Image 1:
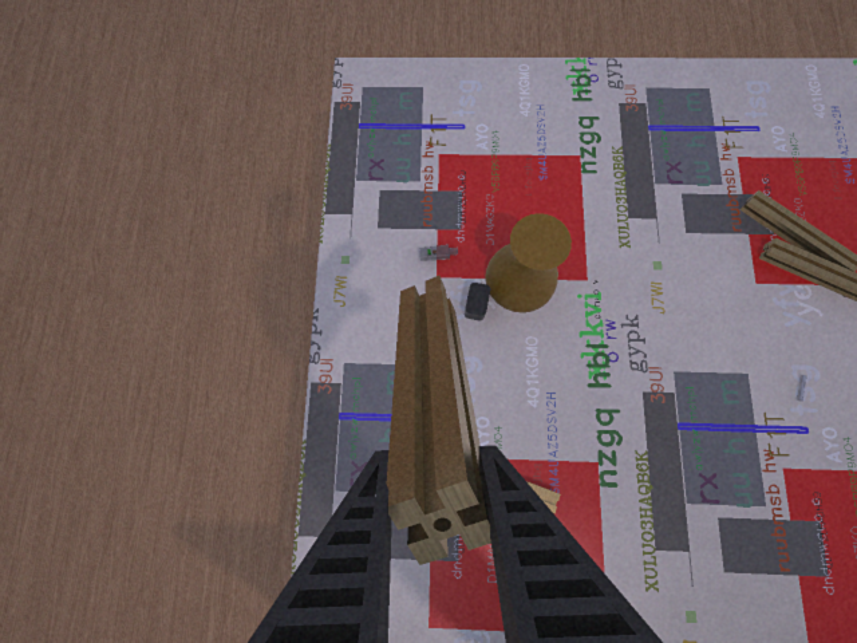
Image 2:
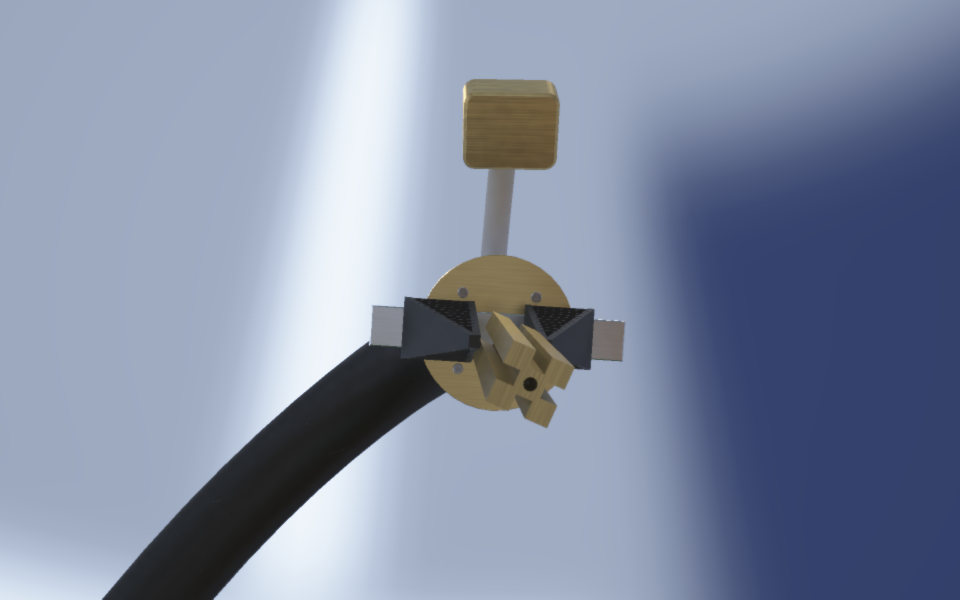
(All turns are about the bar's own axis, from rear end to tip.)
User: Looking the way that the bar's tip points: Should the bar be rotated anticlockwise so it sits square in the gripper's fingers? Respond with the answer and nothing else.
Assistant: no
